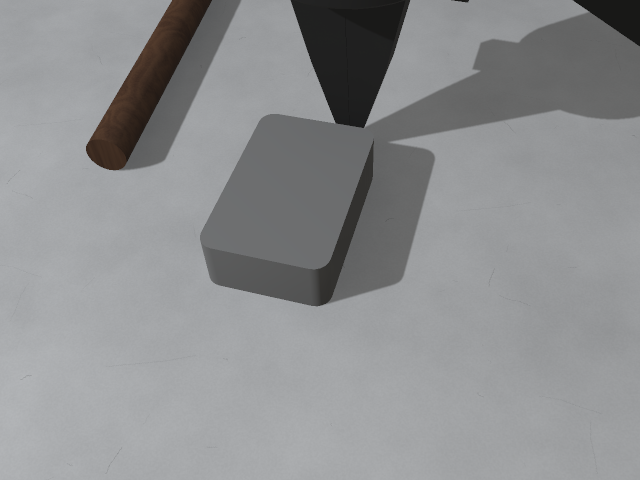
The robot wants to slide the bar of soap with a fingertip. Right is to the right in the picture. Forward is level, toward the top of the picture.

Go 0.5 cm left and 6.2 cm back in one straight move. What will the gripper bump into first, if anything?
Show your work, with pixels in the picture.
Path of the gripper's tip: [352, 130] to [346, 228]
Height above the table: 0.7 cm to 0.7 cm
After 1.2 cm, a finger hits the bar of soap at [362, 128].
Answer: The bar of soap
